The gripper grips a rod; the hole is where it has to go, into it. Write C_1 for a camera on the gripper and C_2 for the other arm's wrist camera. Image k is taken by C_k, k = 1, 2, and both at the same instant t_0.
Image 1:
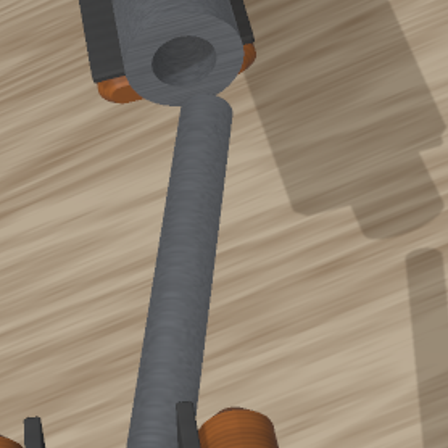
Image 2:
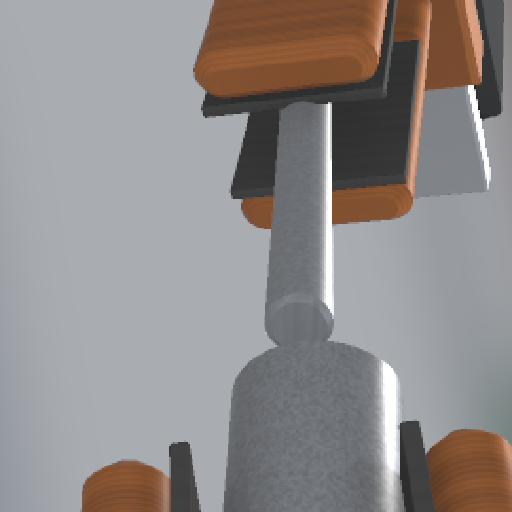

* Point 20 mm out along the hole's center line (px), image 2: (321, 210)
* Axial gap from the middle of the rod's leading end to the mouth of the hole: 6 mm
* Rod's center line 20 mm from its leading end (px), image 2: (302, 207)
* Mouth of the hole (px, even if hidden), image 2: (317, 398)
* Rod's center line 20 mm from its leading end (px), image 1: (183, 272)
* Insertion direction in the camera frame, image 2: [-0.04, 0.64, -0.77]
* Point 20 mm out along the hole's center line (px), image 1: (218, 203)
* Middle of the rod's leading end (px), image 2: (298, 326)
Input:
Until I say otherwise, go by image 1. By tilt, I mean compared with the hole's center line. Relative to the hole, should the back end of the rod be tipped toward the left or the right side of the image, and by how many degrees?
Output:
Toward the right side, 16.0 degrees
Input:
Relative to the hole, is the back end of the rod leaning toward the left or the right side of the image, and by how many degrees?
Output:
Toward the left side, 16.0 degrees
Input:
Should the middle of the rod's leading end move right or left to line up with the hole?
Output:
Left
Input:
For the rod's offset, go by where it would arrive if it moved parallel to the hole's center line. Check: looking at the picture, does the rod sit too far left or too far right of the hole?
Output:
Too far right
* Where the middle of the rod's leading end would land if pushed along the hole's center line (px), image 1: (197, 69)
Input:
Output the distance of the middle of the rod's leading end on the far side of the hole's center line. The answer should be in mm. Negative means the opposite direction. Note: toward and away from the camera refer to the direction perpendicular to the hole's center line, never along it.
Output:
1
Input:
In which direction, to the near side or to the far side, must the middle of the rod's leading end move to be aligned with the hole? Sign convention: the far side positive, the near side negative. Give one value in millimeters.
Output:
-1
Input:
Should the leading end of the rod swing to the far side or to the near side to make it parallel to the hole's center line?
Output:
Far side
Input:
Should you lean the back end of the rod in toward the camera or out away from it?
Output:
toward
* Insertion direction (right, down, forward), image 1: [-0.08, -0.70, 0.71]
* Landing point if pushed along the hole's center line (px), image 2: (296, 388)
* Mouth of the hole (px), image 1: (184, 61)
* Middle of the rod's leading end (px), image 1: (207, 108)
